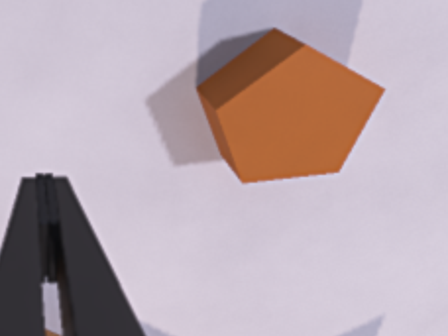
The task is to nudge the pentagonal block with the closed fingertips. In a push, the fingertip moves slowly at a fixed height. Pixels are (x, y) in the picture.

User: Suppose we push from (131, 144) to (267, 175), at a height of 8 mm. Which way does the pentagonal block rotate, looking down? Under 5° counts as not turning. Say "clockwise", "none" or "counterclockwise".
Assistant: counterclockwise
